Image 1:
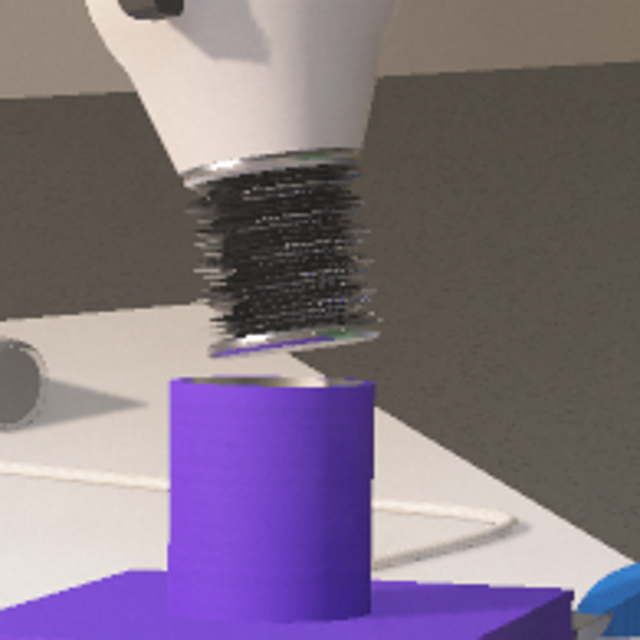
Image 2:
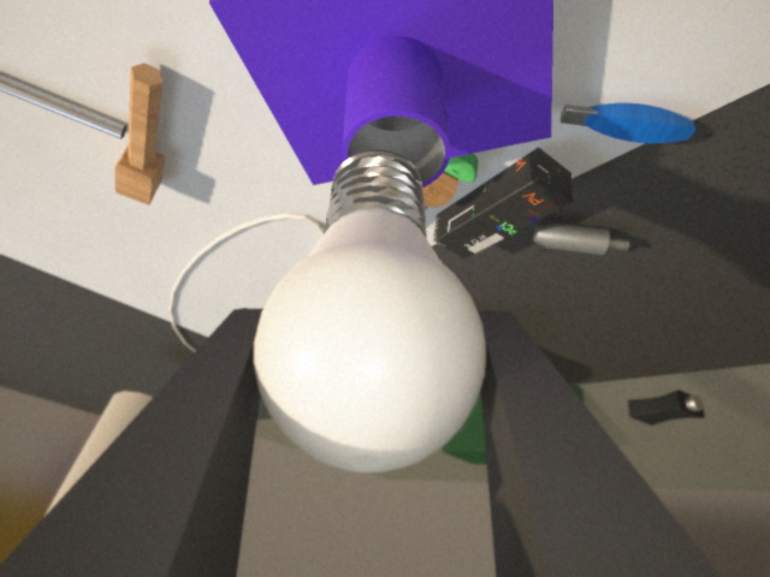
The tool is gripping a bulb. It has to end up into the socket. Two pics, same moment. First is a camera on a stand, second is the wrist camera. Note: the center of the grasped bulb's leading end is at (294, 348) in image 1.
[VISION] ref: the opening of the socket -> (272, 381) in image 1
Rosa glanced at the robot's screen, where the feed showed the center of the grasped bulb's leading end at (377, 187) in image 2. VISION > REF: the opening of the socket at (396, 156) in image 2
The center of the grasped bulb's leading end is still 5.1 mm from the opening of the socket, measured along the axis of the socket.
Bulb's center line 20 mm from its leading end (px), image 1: (275, 205)
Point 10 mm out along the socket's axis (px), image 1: (273, 311)
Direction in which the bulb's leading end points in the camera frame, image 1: [0.13, 0.98, 0.14]
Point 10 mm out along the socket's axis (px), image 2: (396, 182)
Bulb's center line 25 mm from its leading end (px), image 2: (374, 249)
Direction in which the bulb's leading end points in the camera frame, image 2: [0.02, -0.74, 0.67]
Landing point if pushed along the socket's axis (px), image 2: (377, 174)
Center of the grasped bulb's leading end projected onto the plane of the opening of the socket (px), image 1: (293, 384)

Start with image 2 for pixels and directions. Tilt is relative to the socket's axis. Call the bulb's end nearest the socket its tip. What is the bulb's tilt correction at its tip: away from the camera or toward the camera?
The tip needs 9° toward the camera.

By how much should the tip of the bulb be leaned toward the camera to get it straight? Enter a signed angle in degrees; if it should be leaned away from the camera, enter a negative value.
9°

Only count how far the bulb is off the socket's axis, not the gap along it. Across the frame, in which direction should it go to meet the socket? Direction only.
right

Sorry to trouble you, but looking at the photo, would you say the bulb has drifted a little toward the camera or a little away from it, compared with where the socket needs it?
away

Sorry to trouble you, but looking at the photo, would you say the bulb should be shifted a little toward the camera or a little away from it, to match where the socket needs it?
toward

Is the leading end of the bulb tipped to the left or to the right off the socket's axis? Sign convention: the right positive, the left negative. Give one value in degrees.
1
